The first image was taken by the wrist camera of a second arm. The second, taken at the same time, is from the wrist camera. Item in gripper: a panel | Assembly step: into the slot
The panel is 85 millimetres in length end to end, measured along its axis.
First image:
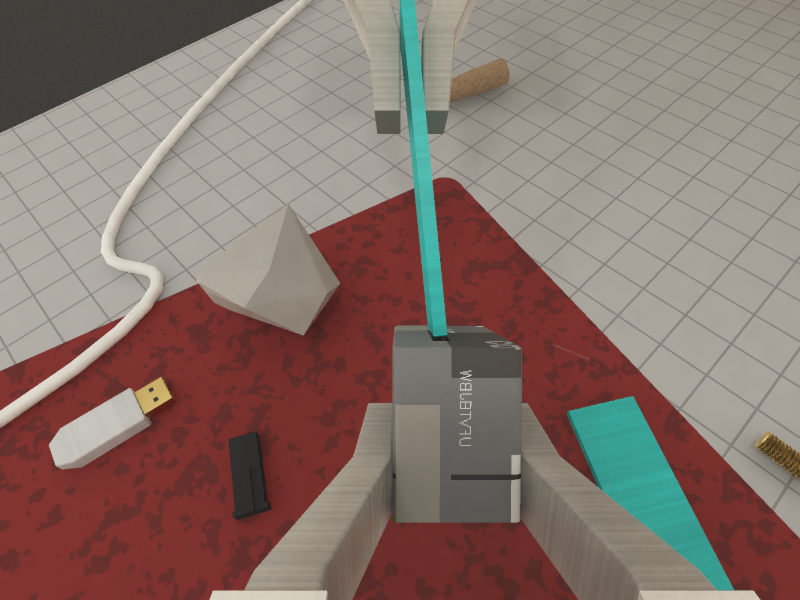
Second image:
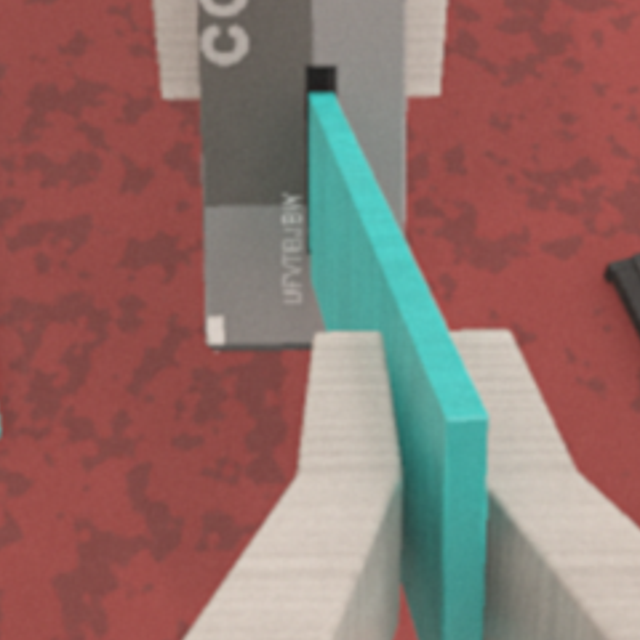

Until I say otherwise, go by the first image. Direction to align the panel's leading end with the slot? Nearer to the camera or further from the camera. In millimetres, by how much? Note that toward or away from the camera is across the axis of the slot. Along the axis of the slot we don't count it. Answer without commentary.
nearer, 3 mm
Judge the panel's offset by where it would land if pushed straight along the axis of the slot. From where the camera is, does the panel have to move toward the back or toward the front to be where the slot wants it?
front
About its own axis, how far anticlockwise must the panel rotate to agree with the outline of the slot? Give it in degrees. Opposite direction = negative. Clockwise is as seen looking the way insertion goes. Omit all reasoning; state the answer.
0
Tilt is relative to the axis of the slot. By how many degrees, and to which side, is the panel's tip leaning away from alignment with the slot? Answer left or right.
6 degrees, right
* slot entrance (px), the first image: [437, 334]
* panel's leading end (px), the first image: [436, 331]
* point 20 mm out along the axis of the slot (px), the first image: [437, 259]
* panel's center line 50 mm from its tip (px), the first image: [418, 145]
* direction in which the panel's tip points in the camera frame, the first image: [0.10, 0.99, 0.03]
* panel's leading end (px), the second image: [321, 186]
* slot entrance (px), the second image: [321, 161]
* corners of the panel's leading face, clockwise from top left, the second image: [308, 94], [333, 93], [333, 274], [309, 275]
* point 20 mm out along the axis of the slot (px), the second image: [327, 216]
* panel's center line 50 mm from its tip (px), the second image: [385, 359]
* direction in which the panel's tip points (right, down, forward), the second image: [-0.10, -0.25, 0.96]
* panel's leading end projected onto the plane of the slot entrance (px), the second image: [321, 184]
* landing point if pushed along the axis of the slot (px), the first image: [436, 333]
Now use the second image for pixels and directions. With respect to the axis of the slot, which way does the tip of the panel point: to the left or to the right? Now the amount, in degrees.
left, 6 deg
